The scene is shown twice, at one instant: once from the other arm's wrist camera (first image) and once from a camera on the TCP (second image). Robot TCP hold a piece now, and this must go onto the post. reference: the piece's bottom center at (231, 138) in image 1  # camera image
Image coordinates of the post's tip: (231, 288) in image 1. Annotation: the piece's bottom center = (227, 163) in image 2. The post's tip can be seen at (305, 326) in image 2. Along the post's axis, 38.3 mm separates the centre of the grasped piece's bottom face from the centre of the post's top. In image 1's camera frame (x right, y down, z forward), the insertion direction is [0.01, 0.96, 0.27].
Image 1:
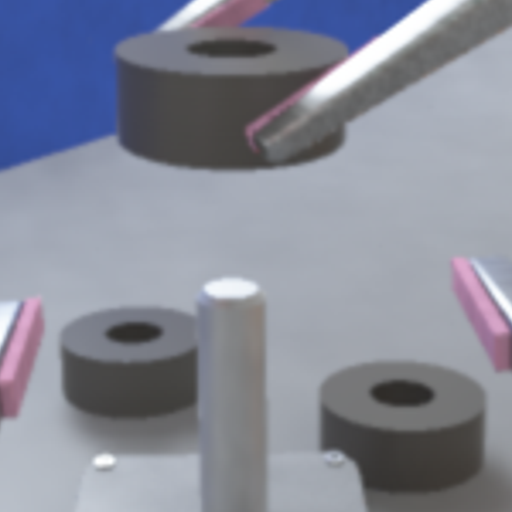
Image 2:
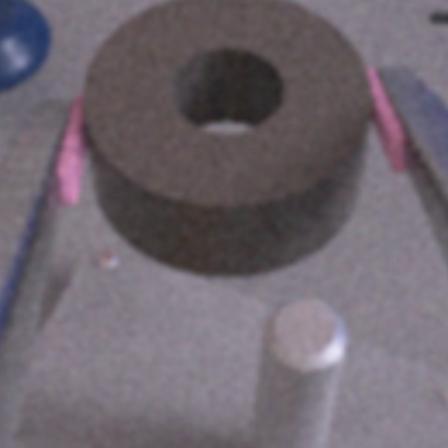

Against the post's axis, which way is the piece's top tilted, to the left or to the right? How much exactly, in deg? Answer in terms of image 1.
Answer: Right, 1°
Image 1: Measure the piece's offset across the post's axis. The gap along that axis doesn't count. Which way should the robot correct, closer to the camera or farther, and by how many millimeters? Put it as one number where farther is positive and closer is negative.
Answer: +17.3 mm
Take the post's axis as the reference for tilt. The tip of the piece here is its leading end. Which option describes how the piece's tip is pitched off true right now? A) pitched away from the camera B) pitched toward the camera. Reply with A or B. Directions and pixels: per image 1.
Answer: A
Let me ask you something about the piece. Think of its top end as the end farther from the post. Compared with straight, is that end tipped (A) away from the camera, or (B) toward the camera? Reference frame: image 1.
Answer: B
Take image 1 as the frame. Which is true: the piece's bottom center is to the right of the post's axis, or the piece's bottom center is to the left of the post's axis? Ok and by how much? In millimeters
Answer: Right, 0.5 mm
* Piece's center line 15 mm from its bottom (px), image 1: (231, 64)
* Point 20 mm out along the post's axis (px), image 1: (229, 201)
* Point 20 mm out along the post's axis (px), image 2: (315, 263)
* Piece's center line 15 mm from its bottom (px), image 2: (227, 103)
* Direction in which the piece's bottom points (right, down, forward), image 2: [0.01, 0.73, 0.68]
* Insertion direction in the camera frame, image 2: [-0.03, 0.73, 0.68]
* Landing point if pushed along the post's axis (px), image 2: (219, 293)
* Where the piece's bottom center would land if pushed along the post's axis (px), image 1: (233, 317)
